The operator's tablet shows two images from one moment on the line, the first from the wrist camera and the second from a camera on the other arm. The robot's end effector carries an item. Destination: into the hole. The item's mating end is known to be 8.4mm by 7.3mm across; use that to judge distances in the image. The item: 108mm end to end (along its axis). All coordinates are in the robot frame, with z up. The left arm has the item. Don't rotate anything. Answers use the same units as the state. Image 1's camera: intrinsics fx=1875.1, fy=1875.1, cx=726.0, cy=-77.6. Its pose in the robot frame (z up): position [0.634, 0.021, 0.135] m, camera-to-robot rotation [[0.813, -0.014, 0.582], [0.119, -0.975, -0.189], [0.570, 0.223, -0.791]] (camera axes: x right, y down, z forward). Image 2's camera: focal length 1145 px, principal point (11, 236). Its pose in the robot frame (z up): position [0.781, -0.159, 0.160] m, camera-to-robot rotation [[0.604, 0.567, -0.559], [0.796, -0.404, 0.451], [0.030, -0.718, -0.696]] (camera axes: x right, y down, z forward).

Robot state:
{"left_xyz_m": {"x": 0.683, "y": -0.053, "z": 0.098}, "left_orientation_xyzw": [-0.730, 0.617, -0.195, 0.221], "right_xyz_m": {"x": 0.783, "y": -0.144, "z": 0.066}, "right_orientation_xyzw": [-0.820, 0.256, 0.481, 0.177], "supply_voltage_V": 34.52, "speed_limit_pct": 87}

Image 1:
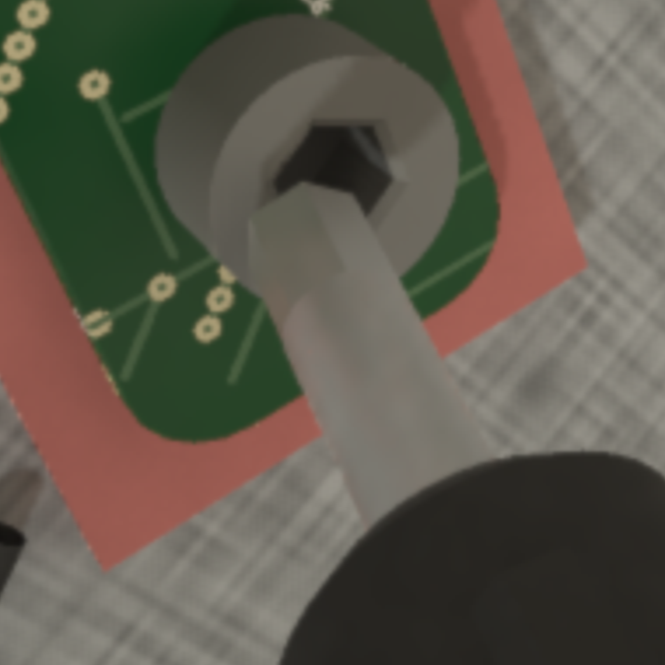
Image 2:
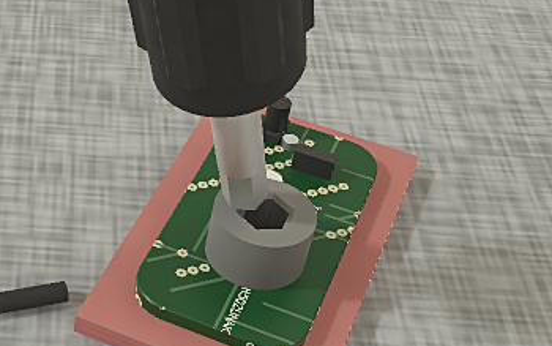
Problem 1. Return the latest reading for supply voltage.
34.52 V
